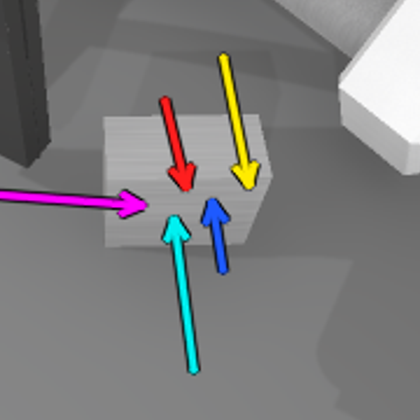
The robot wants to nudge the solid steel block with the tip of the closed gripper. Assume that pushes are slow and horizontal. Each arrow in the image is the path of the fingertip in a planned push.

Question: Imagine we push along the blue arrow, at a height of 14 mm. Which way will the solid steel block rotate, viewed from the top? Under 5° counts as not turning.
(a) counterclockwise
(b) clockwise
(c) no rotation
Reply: a

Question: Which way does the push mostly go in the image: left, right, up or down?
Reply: up

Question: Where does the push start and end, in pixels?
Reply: From (223, 270) to (212, 202)
